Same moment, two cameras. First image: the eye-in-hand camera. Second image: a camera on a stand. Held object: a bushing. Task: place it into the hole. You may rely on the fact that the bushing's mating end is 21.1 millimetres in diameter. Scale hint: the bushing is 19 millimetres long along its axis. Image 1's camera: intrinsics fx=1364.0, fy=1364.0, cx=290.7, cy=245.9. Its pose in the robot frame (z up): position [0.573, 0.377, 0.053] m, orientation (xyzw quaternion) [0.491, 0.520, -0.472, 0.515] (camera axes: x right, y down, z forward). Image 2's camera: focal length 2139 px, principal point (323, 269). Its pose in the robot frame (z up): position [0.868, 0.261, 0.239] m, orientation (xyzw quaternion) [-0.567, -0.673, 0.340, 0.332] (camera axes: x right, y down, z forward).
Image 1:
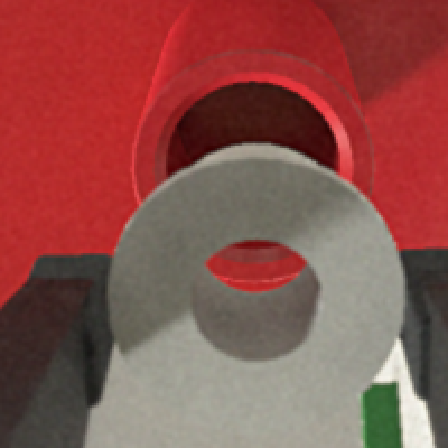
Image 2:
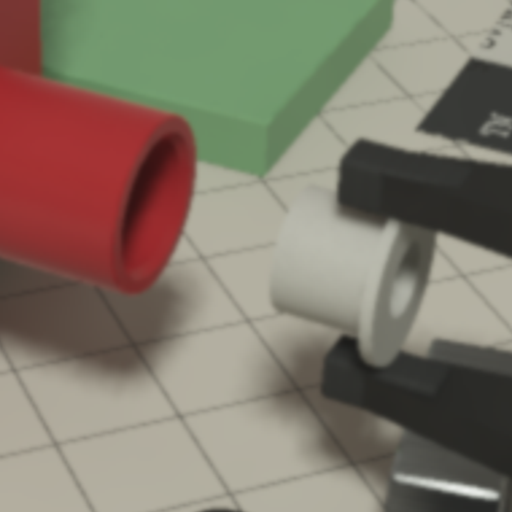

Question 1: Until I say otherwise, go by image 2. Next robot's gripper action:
It's lined up and straight, so push it straight in.
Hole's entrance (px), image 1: (253, 170)
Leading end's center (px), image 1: (255, 238)
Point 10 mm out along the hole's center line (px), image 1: (253, 193)
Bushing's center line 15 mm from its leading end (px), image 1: (256, 287)
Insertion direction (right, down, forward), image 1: [-0.03, -0.33, 0.94]
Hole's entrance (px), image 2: (156, 206)
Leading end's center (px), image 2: (296, 248)
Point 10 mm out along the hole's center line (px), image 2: (211, 221)
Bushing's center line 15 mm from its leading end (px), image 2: (383, 273)
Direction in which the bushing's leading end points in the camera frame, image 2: [-0.92, -0.27, 0.29]
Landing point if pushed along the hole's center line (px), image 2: (155, 208)
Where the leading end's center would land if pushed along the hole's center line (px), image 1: (255, 172)

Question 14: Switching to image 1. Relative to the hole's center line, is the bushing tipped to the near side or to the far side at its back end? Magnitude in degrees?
0°

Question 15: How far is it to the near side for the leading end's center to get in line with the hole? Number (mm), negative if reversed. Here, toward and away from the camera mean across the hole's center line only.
0.3

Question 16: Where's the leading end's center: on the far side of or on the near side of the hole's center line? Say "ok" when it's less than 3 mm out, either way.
ok
